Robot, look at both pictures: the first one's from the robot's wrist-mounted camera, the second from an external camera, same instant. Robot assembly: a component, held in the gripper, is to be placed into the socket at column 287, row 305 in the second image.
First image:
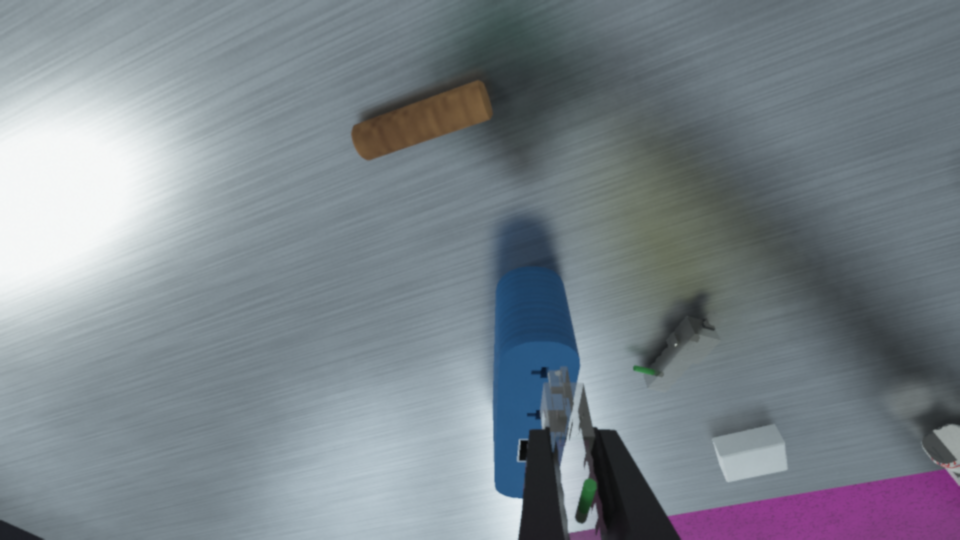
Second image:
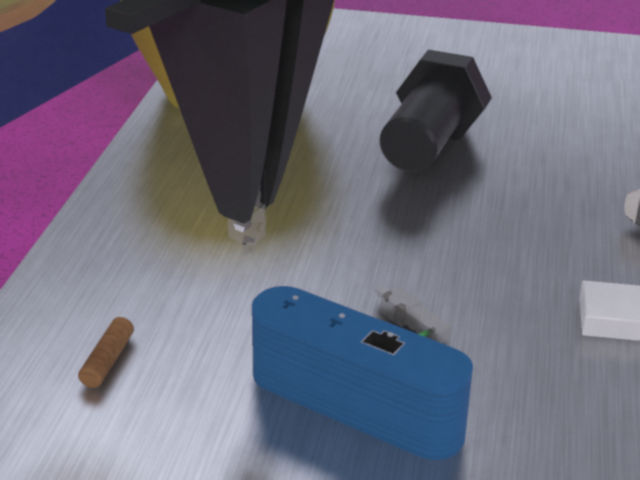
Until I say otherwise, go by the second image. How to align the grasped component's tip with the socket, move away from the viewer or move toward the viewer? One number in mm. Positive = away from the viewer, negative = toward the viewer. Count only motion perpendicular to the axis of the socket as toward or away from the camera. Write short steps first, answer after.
The second image: tip at (247, 253), socket at (287, 305)
The first image: tip at (557, 371), socket at (539, 372)
Let g be the gap along the axis, d the offset away from the second image's camera, and s the offset to the right in the second image
s ≈ -14.2 mm
In the second image it looks 18.5 mm out along the axis: 0.82 g + 0.58 d + 0.01 s = 18.5
In the first image it looks 3.9 mm across the axis (right is positive): 0.9 d + 0.44 s = 3.9
Solving: g = 14.8 mm, d = 11.3 mm
So: -11.3
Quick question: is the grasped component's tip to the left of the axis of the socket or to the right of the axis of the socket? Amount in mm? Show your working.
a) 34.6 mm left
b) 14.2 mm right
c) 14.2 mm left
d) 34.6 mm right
Tip at (247, 253), socket at (287, 305)
Gap along the axis ≈ 14.9 mm
Pushed straight in, it lands at (247, 287)
Its miss has a component of 39.4 px to the left
Scale that way ≈ 2.78 px/mm
Offset = 39.4 / 2.78 = 14.2 mm
So: c
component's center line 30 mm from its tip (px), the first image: (578, 503)
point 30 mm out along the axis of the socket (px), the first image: (552, 476)
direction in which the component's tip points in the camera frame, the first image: [0.00, -0.62, 0.78]
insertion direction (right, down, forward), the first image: [0.00, -0.62, 0.78]
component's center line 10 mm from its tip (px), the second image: (246, 229)
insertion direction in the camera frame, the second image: [-0.02, 0.85, 0.53]
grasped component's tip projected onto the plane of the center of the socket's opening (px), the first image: (549, 325)
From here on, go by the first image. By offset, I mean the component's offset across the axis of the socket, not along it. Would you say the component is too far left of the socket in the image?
No
